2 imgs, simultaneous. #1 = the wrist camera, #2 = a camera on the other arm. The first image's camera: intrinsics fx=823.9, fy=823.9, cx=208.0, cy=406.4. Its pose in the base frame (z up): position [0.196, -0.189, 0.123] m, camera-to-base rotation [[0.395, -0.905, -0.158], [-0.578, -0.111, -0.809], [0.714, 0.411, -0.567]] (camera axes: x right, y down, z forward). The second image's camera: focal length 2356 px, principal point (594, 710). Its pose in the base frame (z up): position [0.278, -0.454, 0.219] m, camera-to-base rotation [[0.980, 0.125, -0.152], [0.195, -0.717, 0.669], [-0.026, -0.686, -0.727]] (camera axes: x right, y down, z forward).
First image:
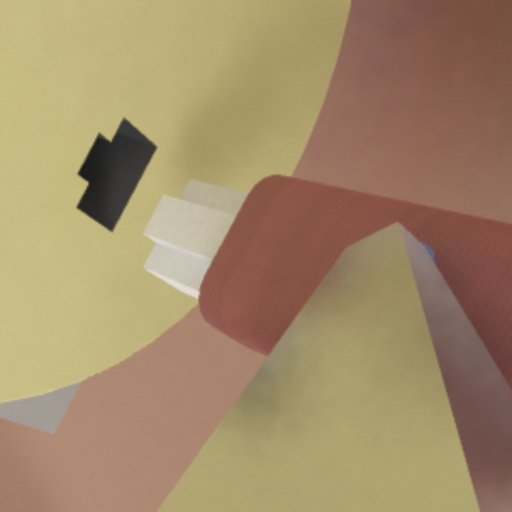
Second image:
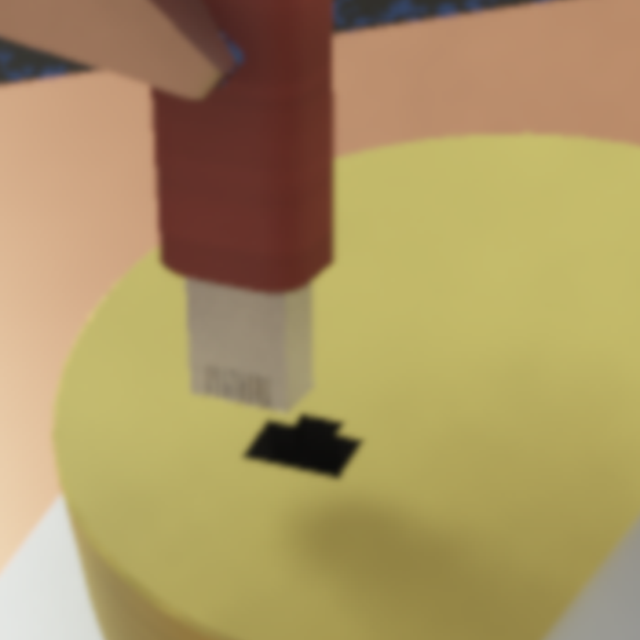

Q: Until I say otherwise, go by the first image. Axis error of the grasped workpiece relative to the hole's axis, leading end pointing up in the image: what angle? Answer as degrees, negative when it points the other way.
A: -2
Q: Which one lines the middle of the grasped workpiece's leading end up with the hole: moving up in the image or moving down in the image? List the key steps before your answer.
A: Leading end at (184, 236), hole at (117, 176)
Gap along the axis ≈ 10.6 mm
Pushed straight in, it lands at (126, 211)
Its miss has a component of 29.4 px down in the image
Scale that way ≈ 8.21 px/mm
Offset = 29.4 / 8.21 = 3.6 mm
Answer: Up
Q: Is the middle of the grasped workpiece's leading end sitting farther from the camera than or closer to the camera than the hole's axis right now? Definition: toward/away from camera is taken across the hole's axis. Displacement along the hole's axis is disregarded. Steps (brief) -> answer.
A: The first image: leading end at (184, 236), hole at (117, 176)
The second image: leading end at (252, 392), hole at (302, 448)
Let g be the gap along the axis, d the offset away from the first image's camera, and s the offset downward in the first image
s ≈ 3.6 mm
In the first image it looks 9.7 mm out along the axis: 0.69 g + 0.73 d - 0.02 s = 9.7
In the second image it looks 6.8 mm out along the axis: 0.77 g - 0.6 d + 0.21 s = 6.8
Solving: g = 10.5 mm, d = 3.4 mm
Answer: Farther
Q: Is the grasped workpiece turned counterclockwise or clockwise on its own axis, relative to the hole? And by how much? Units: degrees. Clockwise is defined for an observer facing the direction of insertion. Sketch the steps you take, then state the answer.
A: Across its leading end, its midline runs from (161, 279) to (208, 193)
Matched to the hole, that would run from (161, 279) to (208, 193)
So it's rolled about 0°
Answer: 0 deg
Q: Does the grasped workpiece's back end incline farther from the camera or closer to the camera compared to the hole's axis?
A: Closer
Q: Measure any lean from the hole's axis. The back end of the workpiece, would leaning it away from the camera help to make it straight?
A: Yes
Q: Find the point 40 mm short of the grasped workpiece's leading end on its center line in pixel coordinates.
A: (450, 328)
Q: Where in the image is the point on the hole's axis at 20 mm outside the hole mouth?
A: (238, 223)
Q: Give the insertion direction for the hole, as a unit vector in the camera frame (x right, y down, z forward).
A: [-0.71, -0.41, 0.57]
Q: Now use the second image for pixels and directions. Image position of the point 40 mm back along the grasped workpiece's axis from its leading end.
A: (240, 29)
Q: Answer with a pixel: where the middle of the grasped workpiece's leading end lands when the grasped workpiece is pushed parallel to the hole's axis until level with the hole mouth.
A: (264, 466)
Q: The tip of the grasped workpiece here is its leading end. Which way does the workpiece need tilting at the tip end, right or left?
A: Right
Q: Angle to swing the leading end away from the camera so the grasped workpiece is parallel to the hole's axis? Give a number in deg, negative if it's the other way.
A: 12
